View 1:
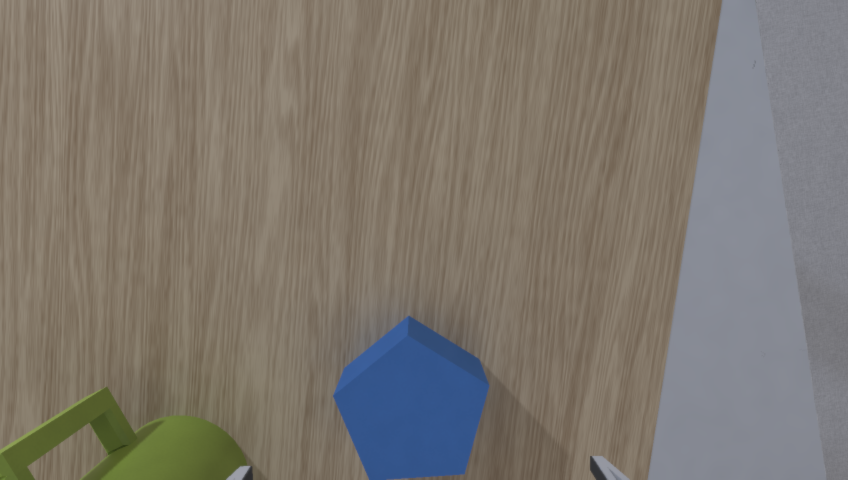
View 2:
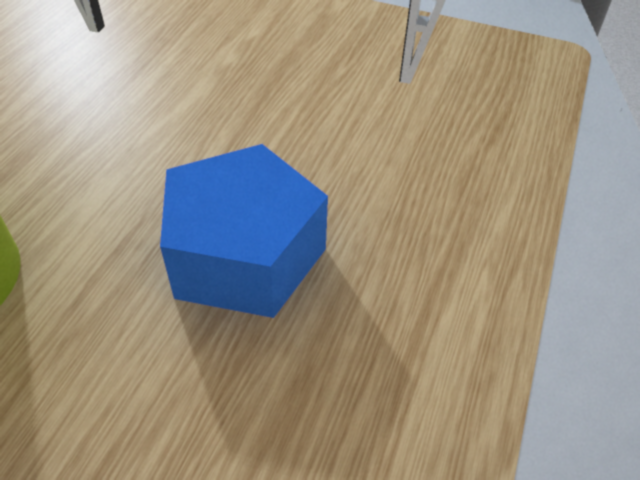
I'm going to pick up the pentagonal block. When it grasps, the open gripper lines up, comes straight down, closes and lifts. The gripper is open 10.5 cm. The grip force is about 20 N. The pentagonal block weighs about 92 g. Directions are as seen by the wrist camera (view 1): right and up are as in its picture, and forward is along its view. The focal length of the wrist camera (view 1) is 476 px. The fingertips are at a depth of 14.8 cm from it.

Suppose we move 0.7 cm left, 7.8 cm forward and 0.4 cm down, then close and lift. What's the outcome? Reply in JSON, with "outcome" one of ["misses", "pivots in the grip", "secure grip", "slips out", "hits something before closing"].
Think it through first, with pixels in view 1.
Open fingertips: [296, 401] and [518, 395]
Their height above the table: 1.6 cm
Way in: clear.
The fingers overlap it by 1.7 cm from their tips.
Width at the pads: 6.2 cm
Once gripped, the pads press on it about 20° from head-on.
Weight: about 92 g
Center of mass: [413, 398], 0.1 cm horizontally from the middle of where it's gripped
The pads can hold that.
Answer: {"outcome": "secure grip"}

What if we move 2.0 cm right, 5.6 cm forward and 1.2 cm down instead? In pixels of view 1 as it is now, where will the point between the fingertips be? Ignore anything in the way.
[468, 433]

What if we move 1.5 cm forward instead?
[422, 446]
